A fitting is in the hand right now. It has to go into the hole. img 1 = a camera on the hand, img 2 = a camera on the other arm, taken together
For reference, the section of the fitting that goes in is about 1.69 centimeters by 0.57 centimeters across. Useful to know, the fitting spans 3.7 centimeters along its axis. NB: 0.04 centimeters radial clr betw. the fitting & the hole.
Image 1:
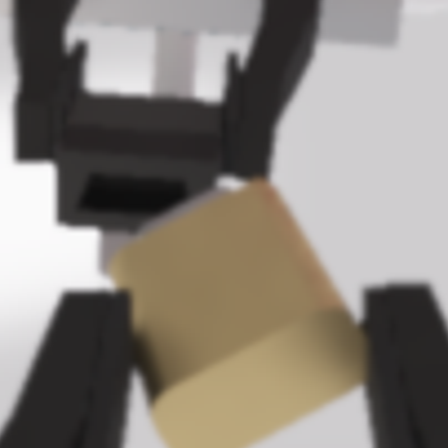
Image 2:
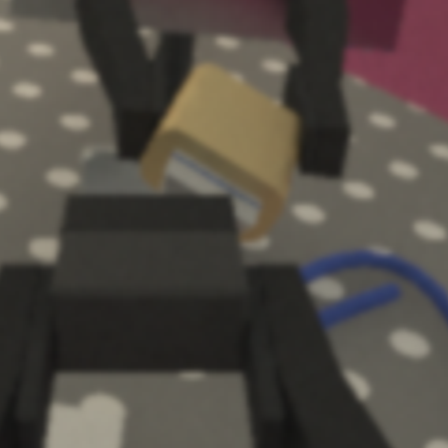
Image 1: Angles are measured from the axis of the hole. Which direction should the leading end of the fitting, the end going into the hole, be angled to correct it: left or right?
right
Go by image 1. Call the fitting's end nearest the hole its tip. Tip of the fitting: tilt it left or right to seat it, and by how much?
Right by 15°
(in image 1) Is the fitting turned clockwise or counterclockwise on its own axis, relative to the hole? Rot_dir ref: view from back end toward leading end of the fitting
counterclockwise
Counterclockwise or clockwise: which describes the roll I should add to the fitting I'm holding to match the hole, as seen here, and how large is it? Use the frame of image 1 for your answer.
Clockwise, 28°.
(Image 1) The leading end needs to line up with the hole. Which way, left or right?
left
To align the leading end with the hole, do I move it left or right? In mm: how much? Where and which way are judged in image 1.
left, 8.2 mm
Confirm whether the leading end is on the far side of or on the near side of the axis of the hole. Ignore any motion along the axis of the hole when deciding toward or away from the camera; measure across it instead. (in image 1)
near side
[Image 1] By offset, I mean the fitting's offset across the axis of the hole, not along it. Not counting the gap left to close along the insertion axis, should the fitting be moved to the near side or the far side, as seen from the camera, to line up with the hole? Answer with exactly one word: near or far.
far
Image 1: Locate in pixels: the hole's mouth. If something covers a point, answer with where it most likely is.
(136, 195)
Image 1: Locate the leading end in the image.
(191, 219)
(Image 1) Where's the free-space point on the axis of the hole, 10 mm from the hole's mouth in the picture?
(130, 229)
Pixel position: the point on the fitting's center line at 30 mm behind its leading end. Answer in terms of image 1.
(247, 350)
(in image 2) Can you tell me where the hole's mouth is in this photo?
(149, 232)
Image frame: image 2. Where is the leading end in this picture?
(200, 210)
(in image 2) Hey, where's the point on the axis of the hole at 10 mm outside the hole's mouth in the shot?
(149, 198)
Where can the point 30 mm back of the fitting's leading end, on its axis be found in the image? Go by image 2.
(233, 130)
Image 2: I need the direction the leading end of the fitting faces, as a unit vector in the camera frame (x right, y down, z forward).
[-0.25, 0.38, -0.89]
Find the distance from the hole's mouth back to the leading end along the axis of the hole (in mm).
12.9 mm
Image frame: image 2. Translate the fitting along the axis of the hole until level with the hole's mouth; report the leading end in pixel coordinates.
(205, 255)
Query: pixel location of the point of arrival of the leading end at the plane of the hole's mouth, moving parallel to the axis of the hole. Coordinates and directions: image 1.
(194, 176)
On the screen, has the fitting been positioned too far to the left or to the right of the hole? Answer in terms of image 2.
It has been positioned too far to the right.
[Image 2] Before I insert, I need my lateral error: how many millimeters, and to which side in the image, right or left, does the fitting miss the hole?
8.1 mm, right
